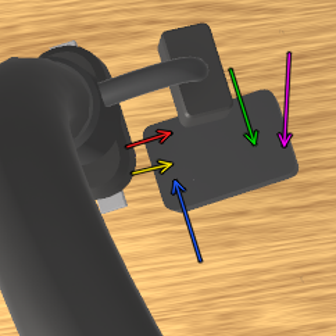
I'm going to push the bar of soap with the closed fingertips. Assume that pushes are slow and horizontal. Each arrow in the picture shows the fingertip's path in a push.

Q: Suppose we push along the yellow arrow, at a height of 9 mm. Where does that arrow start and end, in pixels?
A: From [132, 173] to [170, 164]

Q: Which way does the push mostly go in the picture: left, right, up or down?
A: right

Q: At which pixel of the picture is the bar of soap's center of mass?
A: [222, 151]

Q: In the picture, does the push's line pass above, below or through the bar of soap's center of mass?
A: Through it

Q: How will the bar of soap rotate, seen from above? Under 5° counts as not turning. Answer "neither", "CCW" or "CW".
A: neither
